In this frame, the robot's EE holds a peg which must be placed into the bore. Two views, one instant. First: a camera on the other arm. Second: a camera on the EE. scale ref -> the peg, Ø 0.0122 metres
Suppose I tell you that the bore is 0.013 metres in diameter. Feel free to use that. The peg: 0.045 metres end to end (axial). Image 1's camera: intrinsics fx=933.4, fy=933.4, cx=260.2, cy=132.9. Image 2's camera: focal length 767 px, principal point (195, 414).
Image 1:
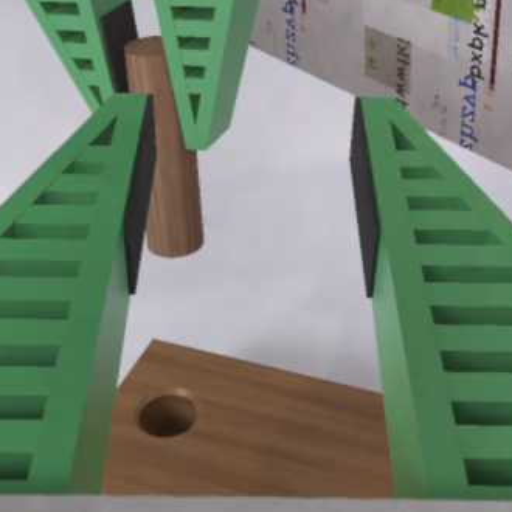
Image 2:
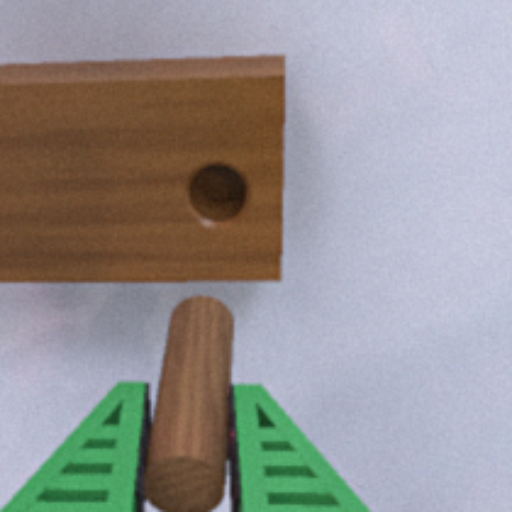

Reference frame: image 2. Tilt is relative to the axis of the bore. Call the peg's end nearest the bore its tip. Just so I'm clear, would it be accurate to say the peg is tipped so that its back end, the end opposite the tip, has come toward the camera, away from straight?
No

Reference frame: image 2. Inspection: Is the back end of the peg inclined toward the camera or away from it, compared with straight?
The back end is inclined 3° away from the camera.

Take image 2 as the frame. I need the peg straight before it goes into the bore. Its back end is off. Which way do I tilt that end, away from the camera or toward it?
Toward the camera.

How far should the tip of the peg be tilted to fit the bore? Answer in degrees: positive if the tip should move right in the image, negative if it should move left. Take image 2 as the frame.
+2°

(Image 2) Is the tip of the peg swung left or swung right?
It's swung left.

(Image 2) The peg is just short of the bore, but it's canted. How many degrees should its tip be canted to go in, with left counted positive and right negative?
-2°

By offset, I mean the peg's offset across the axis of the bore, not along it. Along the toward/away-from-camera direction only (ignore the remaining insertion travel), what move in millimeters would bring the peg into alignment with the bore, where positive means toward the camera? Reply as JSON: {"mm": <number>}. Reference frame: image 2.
{"mm": 11}

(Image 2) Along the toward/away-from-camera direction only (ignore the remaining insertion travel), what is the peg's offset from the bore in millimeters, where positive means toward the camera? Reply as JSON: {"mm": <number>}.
{"mm": -11}
